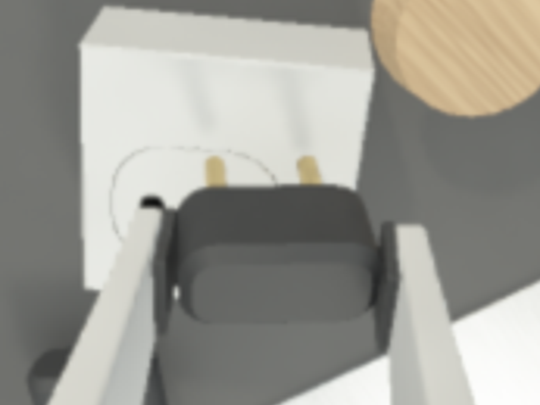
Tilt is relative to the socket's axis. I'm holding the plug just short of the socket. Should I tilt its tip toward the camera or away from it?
Away from the camera.

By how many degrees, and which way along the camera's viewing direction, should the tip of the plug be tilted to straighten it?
6° away from the camera

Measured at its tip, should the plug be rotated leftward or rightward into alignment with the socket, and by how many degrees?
Rightward, 9°

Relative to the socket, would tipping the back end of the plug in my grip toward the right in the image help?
No

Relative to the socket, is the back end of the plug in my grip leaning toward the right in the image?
Yes

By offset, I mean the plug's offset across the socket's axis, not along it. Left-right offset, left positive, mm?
-12.0 mm

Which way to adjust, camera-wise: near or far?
Far.

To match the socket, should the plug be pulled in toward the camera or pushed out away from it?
Pushed out

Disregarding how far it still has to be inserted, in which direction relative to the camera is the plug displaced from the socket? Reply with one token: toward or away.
toward
